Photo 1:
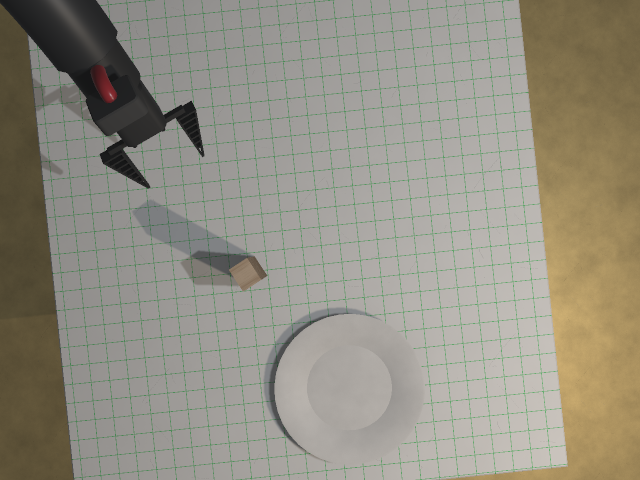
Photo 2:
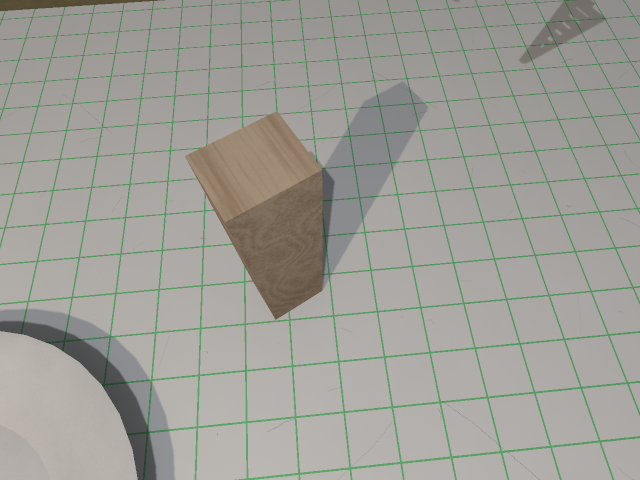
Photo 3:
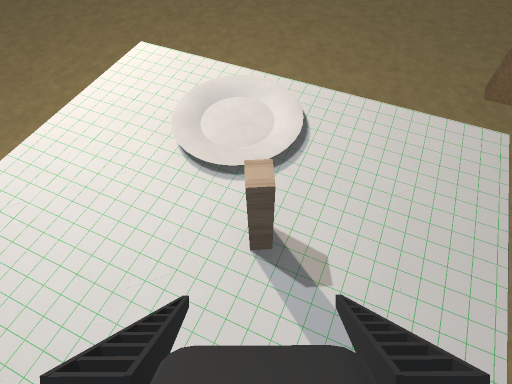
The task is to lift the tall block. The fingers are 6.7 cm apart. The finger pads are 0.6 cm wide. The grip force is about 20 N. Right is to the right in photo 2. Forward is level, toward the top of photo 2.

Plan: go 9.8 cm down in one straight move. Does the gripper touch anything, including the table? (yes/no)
no
